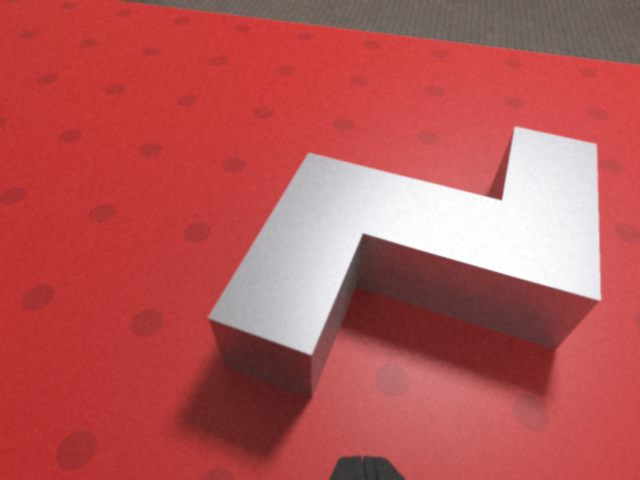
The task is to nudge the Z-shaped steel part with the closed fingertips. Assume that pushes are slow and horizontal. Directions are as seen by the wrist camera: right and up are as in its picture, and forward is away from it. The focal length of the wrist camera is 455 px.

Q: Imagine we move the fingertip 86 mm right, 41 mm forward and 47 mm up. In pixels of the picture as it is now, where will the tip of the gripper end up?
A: [629, 243]

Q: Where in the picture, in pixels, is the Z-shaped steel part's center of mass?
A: [425, 246]

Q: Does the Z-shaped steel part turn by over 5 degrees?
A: Yes
